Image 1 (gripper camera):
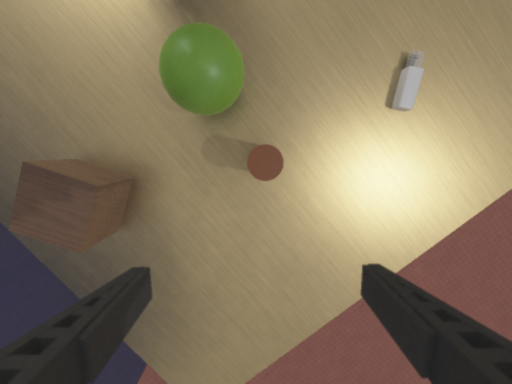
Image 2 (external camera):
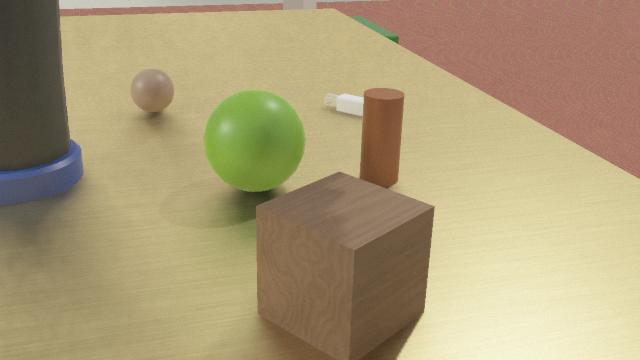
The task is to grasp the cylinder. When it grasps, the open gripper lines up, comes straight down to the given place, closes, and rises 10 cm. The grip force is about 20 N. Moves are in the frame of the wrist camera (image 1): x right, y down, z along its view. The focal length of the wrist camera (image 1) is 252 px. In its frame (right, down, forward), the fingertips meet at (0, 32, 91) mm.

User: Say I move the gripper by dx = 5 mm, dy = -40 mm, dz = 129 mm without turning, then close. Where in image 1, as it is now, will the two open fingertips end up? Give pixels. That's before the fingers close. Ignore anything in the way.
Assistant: (218, 183) and (305, 182)

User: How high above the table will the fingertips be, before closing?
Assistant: 44 mm

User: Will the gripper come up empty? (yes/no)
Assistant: yes

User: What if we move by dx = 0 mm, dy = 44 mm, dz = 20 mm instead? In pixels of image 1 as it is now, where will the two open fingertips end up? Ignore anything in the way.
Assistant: (170, 366) and (342, 363)

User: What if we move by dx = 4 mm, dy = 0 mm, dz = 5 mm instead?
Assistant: (167, 277) and (364, 274)

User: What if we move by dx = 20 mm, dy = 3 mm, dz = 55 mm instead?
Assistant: (225, 253) and (356, 251)

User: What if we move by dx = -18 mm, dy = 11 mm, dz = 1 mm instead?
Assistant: (105, 310) and (312, 307)

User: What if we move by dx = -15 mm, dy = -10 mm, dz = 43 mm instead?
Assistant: (156, 235) and (298, 233)

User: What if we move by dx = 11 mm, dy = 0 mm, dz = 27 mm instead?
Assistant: (198, 261) and (360, 259)

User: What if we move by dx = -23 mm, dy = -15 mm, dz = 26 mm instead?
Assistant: (125, 230) and (288, 228)
